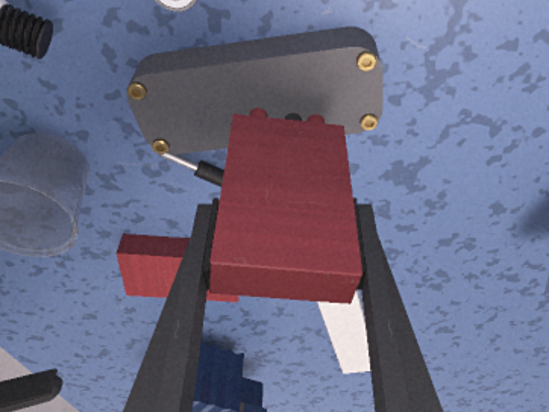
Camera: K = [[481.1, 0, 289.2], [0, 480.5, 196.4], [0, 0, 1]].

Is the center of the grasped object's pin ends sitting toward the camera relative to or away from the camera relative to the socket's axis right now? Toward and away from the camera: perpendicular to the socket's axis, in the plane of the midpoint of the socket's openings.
toward

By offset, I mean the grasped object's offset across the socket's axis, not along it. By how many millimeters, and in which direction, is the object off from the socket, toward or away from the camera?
7.9 mm toward the camera

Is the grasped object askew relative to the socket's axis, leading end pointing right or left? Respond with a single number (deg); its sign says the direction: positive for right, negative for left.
0

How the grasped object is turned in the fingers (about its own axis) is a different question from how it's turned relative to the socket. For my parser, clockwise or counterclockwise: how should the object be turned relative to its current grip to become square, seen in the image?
counterclockwise

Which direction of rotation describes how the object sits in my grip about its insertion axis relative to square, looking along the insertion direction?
Clockwise

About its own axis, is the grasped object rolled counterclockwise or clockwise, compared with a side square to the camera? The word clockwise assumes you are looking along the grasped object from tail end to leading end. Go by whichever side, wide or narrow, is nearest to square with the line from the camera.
clockwise

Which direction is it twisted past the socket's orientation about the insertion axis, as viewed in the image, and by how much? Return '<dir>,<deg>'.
clockwise,16

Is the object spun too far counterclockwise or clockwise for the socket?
Clockwise

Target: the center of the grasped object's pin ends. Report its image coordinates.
(287,117)

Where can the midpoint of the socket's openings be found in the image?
(265,123)

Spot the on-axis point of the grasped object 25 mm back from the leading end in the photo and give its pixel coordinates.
(286,162)

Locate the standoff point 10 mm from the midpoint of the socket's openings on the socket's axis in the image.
(264,139)

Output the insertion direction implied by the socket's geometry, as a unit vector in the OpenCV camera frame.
[0.01, -0.70, 0.71]

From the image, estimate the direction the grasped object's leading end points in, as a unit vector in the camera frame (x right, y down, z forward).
[0.01, -0.70, 0.71]

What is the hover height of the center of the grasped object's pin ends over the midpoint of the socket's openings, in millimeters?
6.6

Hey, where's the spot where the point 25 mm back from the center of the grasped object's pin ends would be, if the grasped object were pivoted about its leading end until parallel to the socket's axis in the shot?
(286,162)

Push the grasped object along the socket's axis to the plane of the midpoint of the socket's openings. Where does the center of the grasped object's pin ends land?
(287,107)
